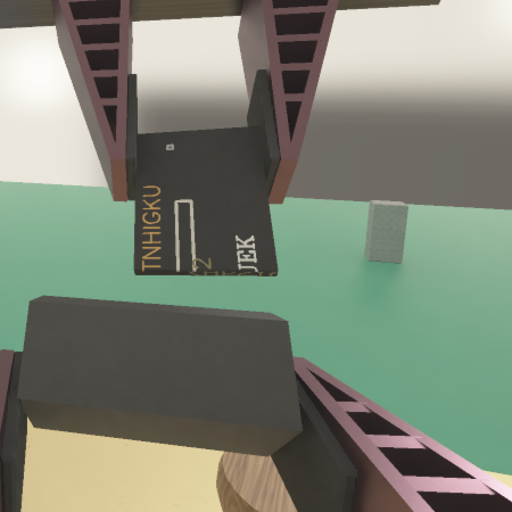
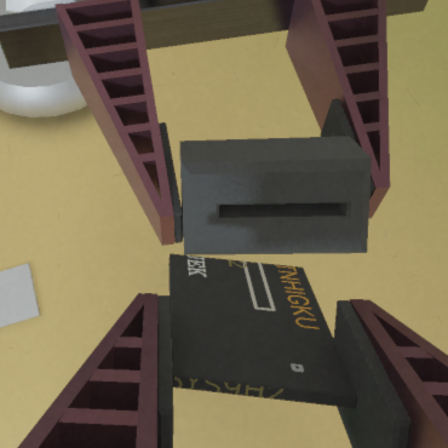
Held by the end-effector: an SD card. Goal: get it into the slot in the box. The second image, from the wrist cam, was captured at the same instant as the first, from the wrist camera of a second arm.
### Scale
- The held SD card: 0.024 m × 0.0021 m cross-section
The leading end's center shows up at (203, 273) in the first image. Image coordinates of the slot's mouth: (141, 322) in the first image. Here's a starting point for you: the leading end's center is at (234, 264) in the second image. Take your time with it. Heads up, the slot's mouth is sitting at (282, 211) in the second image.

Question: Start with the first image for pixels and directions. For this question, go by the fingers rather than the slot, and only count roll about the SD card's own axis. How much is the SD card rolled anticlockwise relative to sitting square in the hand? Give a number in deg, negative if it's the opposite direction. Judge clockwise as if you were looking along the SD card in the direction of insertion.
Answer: -5.1

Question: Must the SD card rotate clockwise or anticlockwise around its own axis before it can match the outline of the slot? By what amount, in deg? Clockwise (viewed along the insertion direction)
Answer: 7.4° anticlockwise

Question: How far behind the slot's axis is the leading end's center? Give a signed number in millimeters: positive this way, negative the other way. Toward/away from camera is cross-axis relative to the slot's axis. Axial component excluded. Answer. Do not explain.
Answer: 5.9

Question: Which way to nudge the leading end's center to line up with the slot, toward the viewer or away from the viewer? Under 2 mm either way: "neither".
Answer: Toward
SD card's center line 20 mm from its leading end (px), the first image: (198, 180)
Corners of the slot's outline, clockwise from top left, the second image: (219, 206), (347, 203), (347, 217), (219, 219)
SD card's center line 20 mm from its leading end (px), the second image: (250, 334)
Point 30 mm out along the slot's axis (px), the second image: (321, 297)
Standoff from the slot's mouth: 11.6 mm
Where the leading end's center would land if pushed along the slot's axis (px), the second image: (228, 235)
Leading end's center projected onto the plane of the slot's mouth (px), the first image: (206, 338)

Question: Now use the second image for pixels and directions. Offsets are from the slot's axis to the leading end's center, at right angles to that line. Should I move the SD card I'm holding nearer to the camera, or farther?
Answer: I should move it nearer.
